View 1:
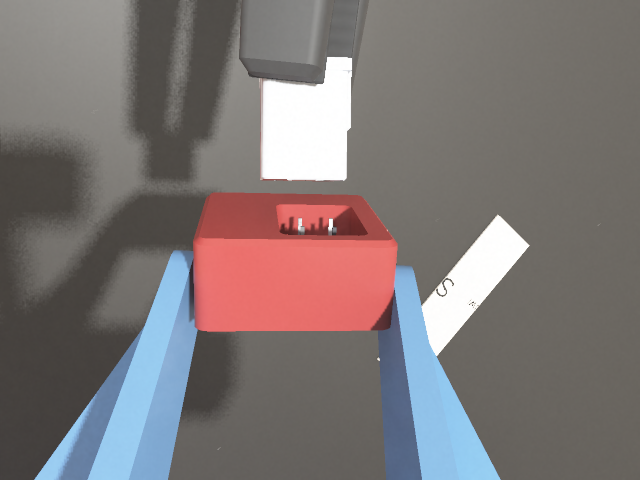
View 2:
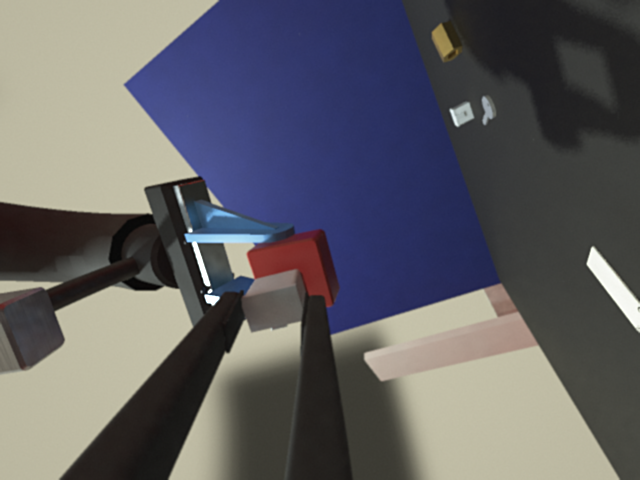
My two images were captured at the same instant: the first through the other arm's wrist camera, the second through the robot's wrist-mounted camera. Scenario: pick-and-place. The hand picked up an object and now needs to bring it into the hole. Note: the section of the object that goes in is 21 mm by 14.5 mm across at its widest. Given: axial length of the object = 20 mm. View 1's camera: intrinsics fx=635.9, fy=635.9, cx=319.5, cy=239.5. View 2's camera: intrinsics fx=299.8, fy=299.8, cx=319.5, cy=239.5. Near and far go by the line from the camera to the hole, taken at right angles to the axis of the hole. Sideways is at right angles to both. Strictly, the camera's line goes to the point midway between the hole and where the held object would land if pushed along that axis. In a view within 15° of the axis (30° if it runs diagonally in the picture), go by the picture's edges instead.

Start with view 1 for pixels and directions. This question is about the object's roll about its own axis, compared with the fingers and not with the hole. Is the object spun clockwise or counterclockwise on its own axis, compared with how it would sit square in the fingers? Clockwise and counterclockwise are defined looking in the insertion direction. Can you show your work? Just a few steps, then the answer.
Across its leading end, its midline runs from (260, 179) to (338, 180)
Square in the fingers, that would run from (262, 179) to (338, 180)
So it's rolled about 17° counterclockwise
Final answer: Counterclockwise
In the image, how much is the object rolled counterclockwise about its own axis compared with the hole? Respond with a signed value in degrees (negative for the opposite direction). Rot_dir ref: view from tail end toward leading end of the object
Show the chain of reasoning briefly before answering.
Across its leading end, its midline runs from (260, 179) to (338, 180)
Matched to the hole, that would run from (260, 179) to (338, 180)
So it's rolled about 0°
Final answer: 0
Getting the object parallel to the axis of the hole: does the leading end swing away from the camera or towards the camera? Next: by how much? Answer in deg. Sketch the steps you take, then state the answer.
If it were straight, the object would be seen about 79° from end-on
It's seen about 91° from end-on
Its tail end leans 91 - 79 = 12° away from the camera, so its leading end points towards the camera
Final answer: 12° away
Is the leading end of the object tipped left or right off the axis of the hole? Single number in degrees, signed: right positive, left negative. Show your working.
Leading end at (300, 180)
10 mm back along its center line: (300, 125)
If it were straight, that would be at (301, 125)
The difference has a component of 1.3 px left
At about 5.5 px/mm, that's 1.3 / 5.5 = 0.2 mm
Its tail end leans asin(0.2 / 10) = 1° that way, so its leading end points right
Final answer: 1
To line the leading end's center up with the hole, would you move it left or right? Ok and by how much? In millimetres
3.8 mm right
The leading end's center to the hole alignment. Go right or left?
Right
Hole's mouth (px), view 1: (318, 218)
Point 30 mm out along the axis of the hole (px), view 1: (326, 50)
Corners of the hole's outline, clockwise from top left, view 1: (275, 204), (350, 205), (369, 235), (280, 234)
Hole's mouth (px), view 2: (285, 289)
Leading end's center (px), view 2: (280, 288)
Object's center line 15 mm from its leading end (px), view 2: (275, 303)
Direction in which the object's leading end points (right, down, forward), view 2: [0.03, -0.24, 0.97]
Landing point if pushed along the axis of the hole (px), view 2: (286, 282)
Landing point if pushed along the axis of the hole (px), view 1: (298, 216)
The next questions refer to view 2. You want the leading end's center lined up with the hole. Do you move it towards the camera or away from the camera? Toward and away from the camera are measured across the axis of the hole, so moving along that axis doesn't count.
Away
